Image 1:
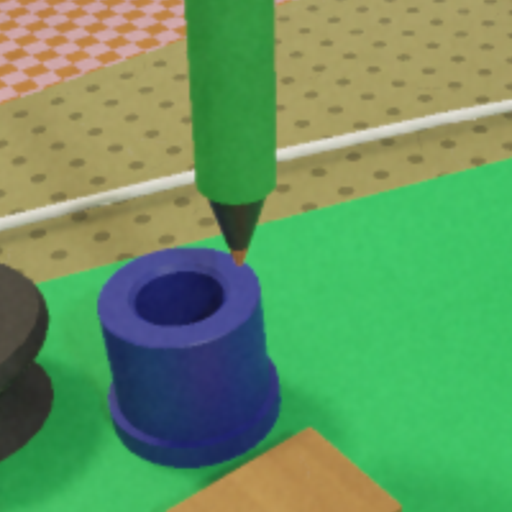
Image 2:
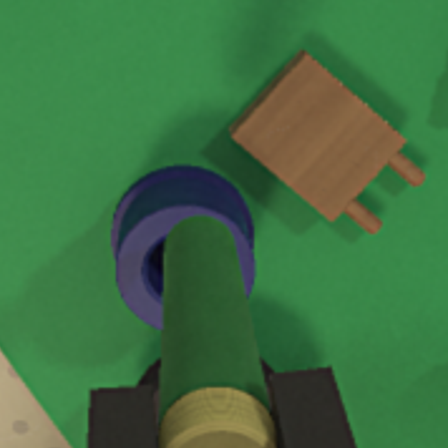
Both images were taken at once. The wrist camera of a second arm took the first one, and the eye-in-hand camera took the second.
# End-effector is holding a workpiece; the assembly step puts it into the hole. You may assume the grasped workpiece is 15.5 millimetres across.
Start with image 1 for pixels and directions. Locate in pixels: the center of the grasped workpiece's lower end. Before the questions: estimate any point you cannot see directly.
(239, 263)
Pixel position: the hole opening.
(178, 293)
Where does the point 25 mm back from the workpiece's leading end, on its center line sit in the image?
(235, 155)
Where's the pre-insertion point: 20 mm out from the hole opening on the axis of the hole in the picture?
(166, 214)
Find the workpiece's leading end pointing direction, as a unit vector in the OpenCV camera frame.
[-0.02, 0.77, 0.64]
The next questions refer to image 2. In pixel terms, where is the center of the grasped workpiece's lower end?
(198, 228)
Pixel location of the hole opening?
(185, 271)
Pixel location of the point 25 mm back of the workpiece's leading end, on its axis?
(200, 255)
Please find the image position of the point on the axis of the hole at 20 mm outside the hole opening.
(187, 299)
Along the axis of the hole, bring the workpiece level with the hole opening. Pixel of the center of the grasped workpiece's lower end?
(196, 215)
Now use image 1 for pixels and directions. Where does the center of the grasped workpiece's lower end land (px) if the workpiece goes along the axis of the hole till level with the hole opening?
(244, 306)
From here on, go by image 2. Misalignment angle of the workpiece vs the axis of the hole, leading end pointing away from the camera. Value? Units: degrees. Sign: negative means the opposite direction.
+4
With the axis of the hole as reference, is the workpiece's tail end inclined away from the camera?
No
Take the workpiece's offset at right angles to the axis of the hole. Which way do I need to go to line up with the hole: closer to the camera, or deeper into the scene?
Deeper into the scene.
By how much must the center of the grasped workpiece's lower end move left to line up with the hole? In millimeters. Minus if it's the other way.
+4
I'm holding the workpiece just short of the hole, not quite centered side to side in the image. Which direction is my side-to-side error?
Rightward.
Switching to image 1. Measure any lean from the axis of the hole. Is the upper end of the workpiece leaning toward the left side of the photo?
No
